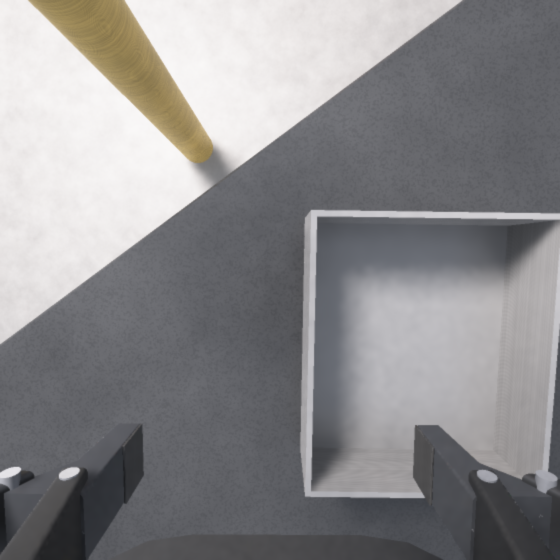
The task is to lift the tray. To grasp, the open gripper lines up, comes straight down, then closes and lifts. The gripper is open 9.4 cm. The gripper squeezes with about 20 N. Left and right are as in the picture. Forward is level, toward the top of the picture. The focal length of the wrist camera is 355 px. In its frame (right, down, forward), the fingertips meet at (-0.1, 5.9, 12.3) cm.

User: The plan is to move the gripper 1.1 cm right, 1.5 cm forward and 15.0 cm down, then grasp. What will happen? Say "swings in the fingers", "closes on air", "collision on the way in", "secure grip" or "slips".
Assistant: secure grip
